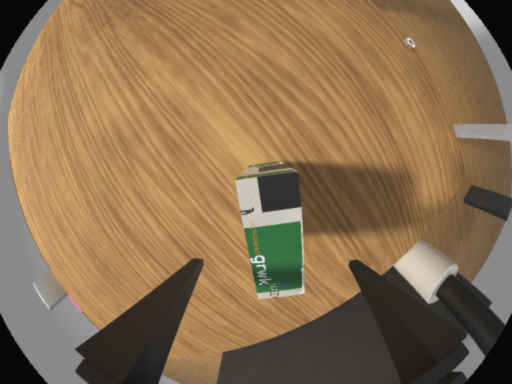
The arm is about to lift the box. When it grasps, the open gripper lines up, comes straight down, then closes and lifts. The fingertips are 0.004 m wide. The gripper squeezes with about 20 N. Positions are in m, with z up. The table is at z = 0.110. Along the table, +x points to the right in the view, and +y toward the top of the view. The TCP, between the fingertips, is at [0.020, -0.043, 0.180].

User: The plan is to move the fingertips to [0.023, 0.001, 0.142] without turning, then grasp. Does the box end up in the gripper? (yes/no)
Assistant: yes
